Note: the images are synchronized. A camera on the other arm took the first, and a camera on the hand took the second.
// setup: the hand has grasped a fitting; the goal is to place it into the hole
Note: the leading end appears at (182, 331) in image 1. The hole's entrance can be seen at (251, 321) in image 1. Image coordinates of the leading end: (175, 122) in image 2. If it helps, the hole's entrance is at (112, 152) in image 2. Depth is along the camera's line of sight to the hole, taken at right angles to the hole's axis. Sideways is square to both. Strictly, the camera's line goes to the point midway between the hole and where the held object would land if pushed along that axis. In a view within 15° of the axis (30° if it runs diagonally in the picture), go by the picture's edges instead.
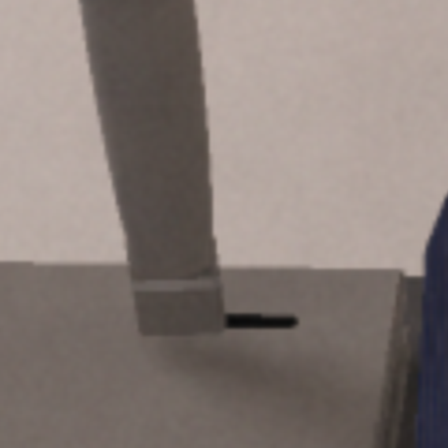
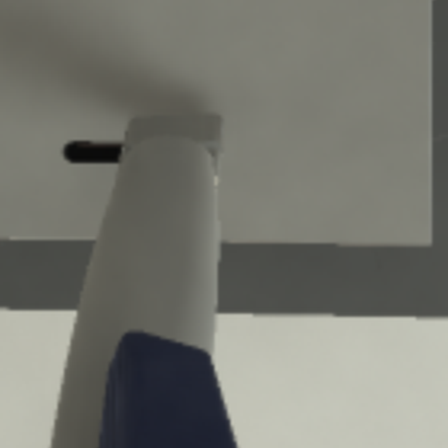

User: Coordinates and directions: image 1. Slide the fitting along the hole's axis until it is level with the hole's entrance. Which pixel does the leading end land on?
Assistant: (184, 343)

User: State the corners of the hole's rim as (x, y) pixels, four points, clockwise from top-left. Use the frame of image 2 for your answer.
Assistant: (64, 143), (160, 143), (161, 162), (65, 161)

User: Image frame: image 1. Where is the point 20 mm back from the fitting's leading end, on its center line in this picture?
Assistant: (162, 187)

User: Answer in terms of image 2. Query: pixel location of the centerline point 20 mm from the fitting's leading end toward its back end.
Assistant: (161, 219)

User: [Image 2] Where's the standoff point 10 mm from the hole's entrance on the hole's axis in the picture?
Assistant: (98, 185)

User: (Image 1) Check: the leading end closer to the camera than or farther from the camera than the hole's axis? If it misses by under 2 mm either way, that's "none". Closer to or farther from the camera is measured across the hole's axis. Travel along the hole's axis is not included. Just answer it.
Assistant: closer

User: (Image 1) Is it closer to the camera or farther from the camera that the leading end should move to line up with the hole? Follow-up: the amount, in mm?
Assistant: 2.5 mm farther

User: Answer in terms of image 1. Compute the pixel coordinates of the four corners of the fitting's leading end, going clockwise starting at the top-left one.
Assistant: (142, 328), (225, 326), (222, 334), (140, 336)

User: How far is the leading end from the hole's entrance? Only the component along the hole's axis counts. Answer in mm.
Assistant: 2.0 mm

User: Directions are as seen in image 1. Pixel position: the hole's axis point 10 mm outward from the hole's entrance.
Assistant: (244, 258)

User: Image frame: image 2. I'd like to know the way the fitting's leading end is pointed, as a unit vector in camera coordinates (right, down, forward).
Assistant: [0.07, -0.45, 0.89]

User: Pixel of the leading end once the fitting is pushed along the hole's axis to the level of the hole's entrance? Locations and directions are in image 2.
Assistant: (178, 116)

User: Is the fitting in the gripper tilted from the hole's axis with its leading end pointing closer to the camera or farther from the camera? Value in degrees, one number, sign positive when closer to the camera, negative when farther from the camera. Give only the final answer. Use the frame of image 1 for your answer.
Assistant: 10

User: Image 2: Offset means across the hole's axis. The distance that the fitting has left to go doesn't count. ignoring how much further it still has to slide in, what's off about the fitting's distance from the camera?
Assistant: it's too close

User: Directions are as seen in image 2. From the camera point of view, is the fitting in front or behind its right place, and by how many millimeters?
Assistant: In front, 7.2 mm

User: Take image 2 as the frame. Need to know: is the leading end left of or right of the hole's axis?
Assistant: right

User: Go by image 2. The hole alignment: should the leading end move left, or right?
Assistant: left
